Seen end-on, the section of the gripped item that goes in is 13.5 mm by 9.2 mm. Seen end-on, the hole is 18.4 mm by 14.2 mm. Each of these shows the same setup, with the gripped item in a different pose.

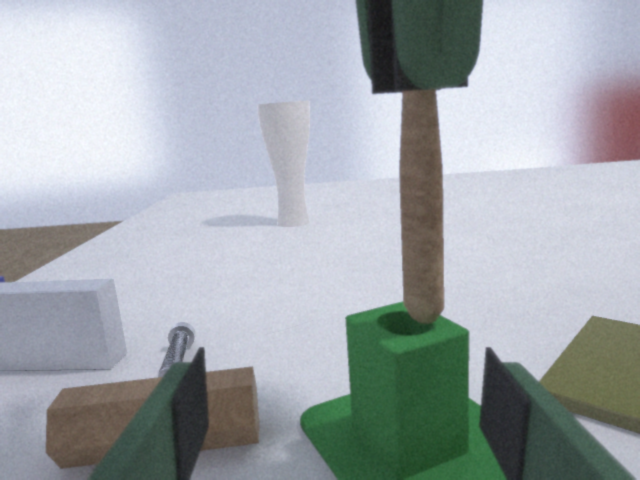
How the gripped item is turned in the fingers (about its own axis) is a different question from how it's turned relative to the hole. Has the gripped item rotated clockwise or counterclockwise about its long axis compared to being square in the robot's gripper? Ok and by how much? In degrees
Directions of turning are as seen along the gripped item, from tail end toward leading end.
0.0 deg

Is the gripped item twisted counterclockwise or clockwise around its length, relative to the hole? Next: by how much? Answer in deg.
Counterclockwise, 1.1 deg

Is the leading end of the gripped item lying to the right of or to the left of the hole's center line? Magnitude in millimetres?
Right, 5.8 mm

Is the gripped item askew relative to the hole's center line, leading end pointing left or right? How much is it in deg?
0.0 deg

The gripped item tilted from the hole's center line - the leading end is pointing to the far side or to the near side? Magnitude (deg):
0.0 deg
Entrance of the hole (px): x=403, y=322
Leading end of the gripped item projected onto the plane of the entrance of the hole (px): x=423, y=322

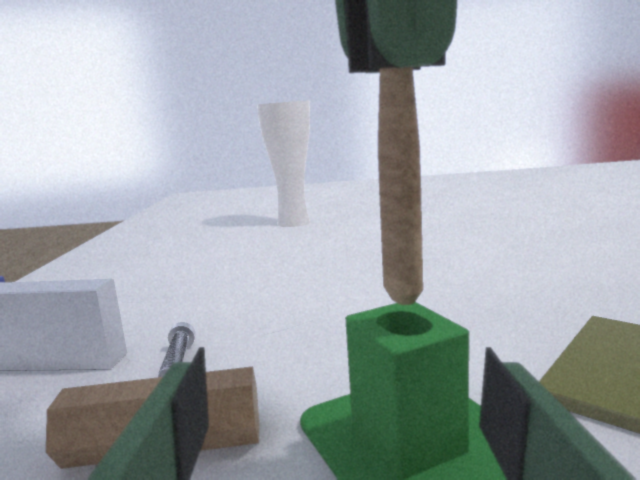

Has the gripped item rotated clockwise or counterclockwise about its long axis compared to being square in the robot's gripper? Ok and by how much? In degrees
0.0 deg

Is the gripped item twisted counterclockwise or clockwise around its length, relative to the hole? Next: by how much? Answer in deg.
0.0 deg

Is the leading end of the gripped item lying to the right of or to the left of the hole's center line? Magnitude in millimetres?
0.0 mm

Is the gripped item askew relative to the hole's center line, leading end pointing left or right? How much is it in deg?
0.0 deg

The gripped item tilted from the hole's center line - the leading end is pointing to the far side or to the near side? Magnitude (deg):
0.0 deg
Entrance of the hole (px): x=403, y=322
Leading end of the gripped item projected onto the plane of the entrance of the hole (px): x=403, y=322

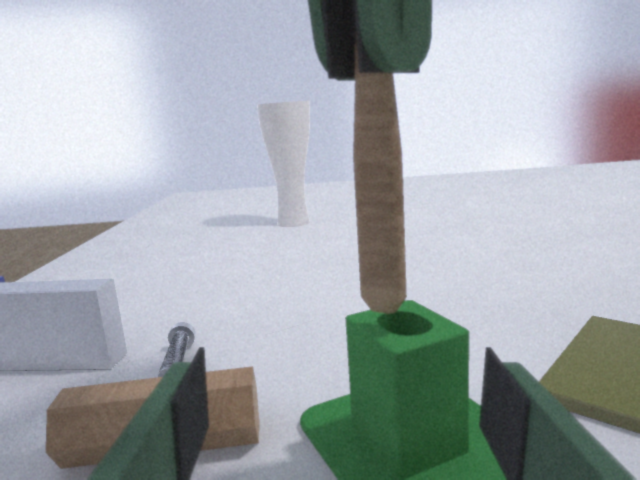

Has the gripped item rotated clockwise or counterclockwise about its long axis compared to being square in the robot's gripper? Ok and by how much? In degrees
Counterclockwise, 19.8 deg

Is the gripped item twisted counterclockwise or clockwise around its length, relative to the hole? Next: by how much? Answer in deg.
Counterclockwise, 37.9 deg

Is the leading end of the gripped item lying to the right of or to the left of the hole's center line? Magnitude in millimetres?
Left, 5.7 mm

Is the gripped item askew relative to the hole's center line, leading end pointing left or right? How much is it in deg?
0.0 deg

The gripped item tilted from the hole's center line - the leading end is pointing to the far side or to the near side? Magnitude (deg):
0.0 deg
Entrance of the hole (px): x=403, y=322
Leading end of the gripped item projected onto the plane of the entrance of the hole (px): x=384, y=327

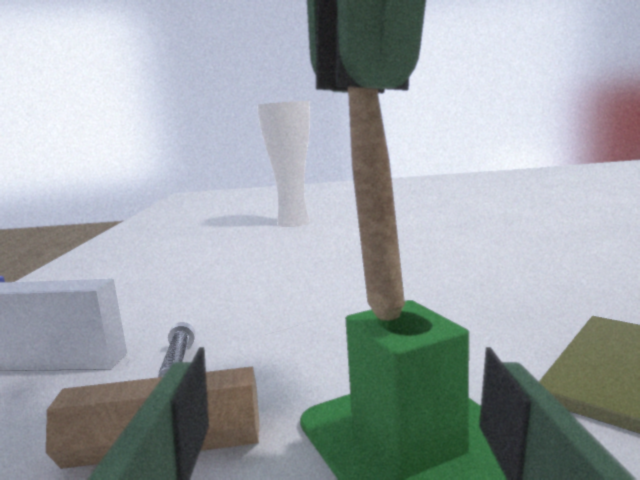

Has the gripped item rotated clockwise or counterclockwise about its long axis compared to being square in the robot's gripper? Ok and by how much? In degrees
Clockwise, 10.1 deg

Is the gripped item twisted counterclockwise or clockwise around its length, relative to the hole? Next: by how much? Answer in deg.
Clockwise, 8.1 deg

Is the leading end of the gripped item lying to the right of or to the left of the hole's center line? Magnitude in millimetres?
Left, 4.8 mm

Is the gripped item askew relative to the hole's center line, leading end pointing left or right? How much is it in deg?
Right, 3.9 deg

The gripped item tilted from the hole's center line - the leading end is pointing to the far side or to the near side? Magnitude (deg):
Near side, 7.0 deg
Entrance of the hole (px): x=403, y=322
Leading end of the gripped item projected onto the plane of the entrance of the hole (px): x=387, y=327

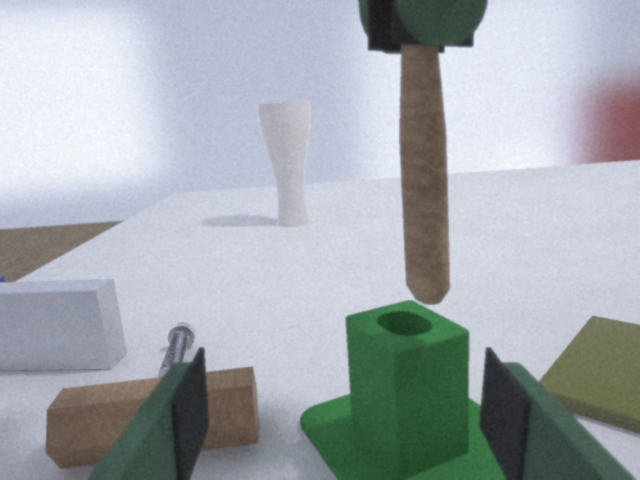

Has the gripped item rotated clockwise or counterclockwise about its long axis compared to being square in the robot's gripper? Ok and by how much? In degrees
0.0 deg

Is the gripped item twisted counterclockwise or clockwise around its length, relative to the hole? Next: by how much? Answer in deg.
0.0 deg

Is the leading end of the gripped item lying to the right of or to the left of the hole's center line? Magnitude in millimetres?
Right, 6.9 mm

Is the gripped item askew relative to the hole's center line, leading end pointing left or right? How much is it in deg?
Right, 0.9 deg
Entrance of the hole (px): x=403, y=322
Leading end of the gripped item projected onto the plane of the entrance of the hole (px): x=428, y=336

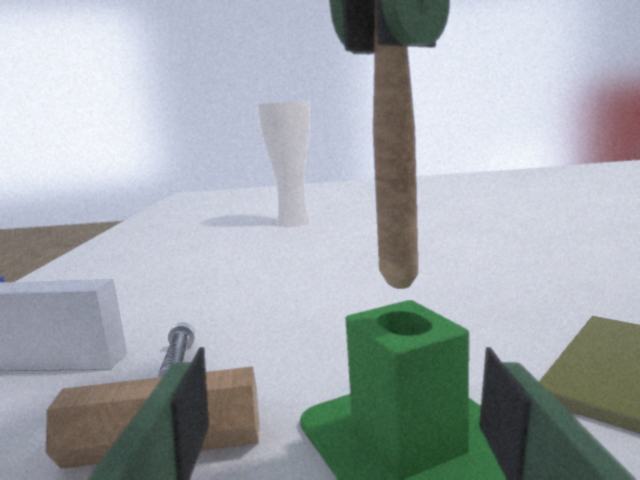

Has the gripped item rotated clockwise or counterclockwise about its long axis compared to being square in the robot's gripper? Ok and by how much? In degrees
Clockwise, 21.2 deg

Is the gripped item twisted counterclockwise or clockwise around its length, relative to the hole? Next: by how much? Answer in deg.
Clockwise, 1.9 deg

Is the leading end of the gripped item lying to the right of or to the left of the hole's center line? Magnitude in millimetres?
Left, 1.1 mm

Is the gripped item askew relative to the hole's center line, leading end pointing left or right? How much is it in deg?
0.0 deg

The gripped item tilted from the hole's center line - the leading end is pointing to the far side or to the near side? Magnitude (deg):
Far side, 2.0 deg
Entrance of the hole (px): x=403, y=322
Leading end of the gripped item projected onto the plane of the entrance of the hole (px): x=400, y=322

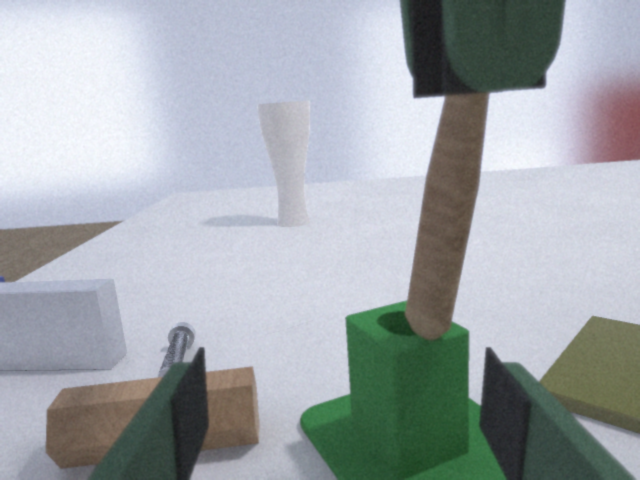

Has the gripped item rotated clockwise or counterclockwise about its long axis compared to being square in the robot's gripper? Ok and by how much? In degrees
Counterclockwise, 25.8 deg

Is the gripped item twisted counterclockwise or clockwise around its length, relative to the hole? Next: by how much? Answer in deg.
Counterclockwise, 12.6 deg

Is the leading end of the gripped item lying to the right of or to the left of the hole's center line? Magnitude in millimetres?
Right, 6.0 mm

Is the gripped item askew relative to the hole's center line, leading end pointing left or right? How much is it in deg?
Left, 8.9 deg

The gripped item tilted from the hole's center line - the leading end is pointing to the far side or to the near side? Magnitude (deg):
Far side, 9.8 deg
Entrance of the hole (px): x=403, y=322
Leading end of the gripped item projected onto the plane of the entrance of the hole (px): x=425, y=334

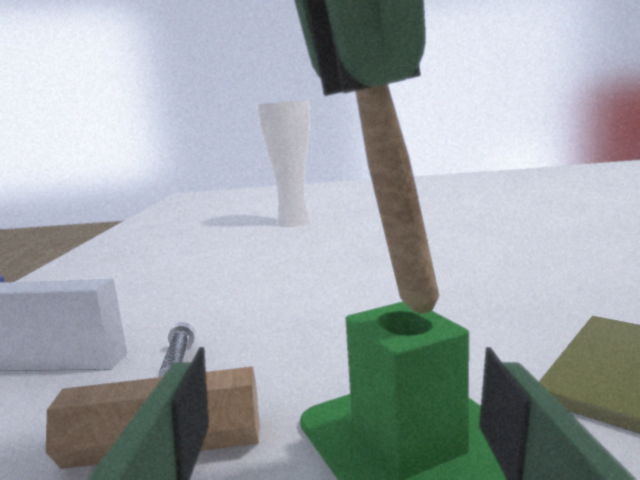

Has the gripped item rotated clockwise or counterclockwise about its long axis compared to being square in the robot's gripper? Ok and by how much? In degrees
Counterclockwise, 0.2 deg

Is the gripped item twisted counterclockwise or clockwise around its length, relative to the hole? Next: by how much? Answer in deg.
0.0 deg

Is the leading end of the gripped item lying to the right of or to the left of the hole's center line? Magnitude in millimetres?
Right, 5.3 mm

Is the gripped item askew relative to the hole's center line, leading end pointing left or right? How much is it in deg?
Right, 10.4 deg

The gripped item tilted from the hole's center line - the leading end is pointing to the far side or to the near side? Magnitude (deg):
Far side, 5.1 deg
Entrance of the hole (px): x=403, y=322
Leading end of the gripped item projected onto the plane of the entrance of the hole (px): x=422, y=321
